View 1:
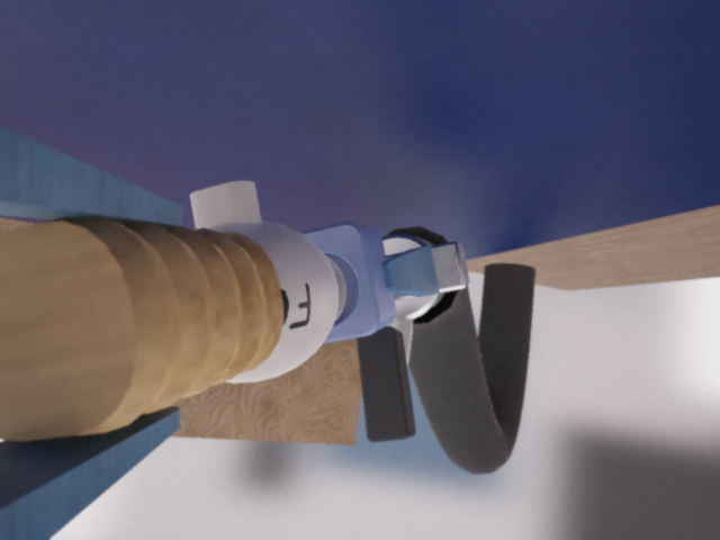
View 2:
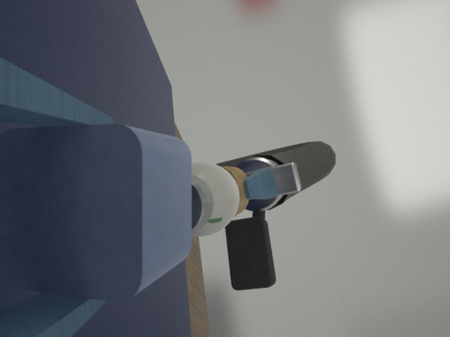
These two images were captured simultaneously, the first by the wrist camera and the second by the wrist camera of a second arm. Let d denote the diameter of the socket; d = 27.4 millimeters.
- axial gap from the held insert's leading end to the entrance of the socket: 28 mm
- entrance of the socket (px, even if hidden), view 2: (137, 201)
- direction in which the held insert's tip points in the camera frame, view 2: [-0.27, 0.00, -0.96]
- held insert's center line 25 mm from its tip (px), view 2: (195, 200)
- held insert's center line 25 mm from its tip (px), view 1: (273, 296)
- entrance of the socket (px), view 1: (323, 289)
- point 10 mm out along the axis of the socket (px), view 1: (313, 290)
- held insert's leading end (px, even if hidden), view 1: (307, 291)
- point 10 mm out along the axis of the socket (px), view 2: (152, 198)
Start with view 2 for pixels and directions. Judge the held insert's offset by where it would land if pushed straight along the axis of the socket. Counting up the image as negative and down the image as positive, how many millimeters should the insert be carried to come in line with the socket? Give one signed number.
-5 mm
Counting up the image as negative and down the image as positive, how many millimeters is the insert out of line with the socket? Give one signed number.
+5 mm
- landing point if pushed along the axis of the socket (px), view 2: (137, 216)
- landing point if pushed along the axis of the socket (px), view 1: (336, 287)
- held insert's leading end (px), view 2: (173, 206)
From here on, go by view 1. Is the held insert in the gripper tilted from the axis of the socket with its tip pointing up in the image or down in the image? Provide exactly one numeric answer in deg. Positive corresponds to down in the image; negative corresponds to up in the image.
0
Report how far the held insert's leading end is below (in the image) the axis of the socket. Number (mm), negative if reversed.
0
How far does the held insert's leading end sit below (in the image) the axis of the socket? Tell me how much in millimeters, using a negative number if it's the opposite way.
0
